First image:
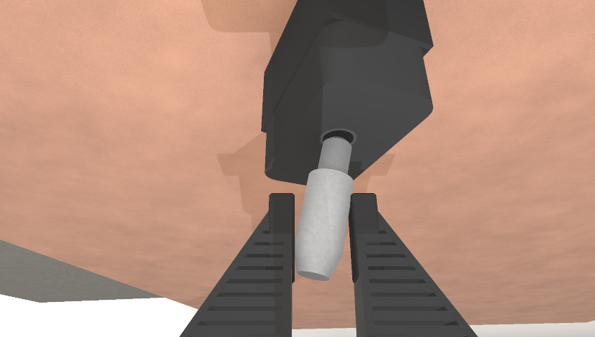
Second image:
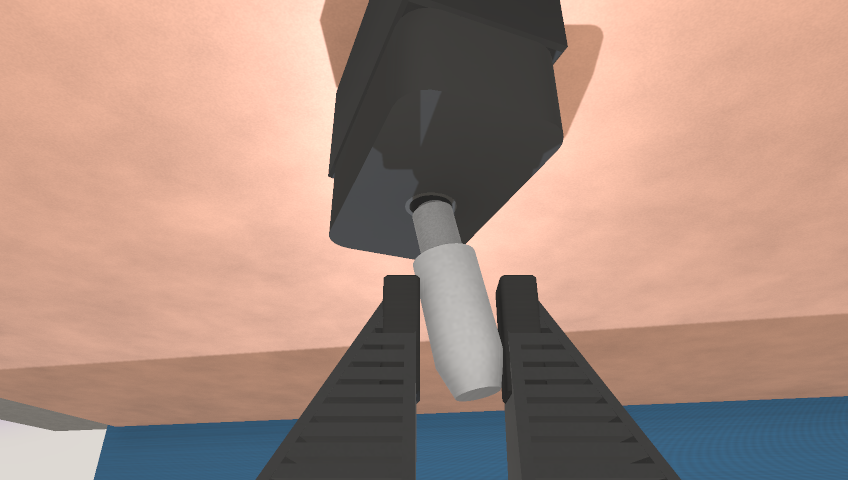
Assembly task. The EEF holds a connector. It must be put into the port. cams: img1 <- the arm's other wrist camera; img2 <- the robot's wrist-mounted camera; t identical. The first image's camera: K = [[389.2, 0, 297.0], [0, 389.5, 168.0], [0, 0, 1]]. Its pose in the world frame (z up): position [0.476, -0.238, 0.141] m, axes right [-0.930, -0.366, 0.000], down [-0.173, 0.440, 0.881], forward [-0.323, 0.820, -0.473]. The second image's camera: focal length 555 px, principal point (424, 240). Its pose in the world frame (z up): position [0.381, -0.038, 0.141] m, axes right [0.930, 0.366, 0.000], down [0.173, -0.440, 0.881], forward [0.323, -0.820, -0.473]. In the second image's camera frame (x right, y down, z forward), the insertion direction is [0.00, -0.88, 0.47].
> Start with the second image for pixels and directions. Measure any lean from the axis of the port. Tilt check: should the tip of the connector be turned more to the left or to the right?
right
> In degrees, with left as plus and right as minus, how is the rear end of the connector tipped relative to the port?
-11.8°
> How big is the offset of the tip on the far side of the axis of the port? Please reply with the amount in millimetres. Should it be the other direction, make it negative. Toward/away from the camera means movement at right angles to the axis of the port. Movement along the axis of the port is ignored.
-0.7
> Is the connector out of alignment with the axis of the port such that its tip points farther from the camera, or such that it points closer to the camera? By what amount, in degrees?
Farther, 1.1 deg
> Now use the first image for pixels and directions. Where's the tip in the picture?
(338, 142)
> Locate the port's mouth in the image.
(338, 138)
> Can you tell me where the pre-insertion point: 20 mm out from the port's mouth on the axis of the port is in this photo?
(341, 194)
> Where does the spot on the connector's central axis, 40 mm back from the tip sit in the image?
(315, 260)
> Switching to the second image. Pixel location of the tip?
(431, 208)
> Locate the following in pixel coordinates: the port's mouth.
(430, 206)
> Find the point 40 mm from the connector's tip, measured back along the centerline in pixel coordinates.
(472, 371)
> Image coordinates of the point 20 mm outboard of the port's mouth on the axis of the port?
(431, 283)
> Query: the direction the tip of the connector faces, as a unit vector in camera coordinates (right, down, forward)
[-0.20, -0.85, 0.48]
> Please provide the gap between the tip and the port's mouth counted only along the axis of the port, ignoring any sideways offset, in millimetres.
0.8 mm
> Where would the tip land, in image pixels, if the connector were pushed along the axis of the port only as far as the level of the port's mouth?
(431, 205)
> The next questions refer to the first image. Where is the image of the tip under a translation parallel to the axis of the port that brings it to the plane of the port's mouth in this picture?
(337, 139)
